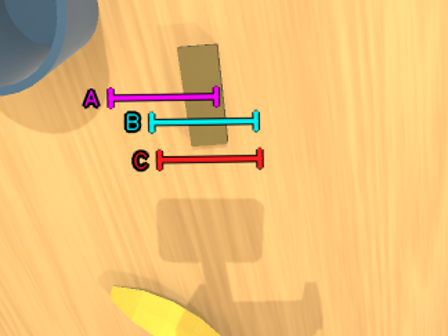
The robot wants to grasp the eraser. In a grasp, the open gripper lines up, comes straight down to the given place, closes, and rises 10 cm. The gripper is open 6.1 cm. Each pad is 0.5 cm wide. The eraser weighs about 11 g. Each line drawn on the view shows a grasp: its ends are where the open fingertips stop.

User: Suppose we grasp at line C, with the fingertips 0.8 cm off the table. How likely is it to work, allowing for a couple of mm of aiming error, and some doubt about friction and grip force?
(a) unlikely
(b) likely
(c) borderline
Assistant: a
